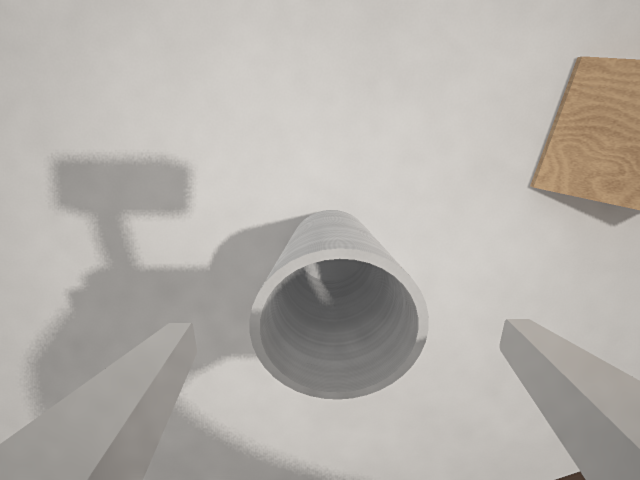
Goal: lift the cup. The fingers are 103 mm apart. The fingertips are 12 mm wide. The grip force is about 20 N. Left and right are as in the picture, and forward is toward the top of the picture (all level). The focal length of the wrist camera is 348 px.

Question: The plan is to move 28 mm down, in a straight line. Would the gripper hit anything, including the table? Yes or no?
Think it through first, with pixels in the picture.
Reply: Path of the gripper's tip: [348, 335] to [342, 292]
Height above the table: 77 mm to 49 mm
Nothing is in the way.
Answer: No

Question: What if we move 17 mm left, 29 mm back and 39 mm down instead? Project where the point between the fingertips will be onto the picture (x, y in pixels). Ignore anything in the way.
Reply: [303, 335]

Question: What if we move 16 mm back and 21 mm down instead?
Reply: [343, 336]
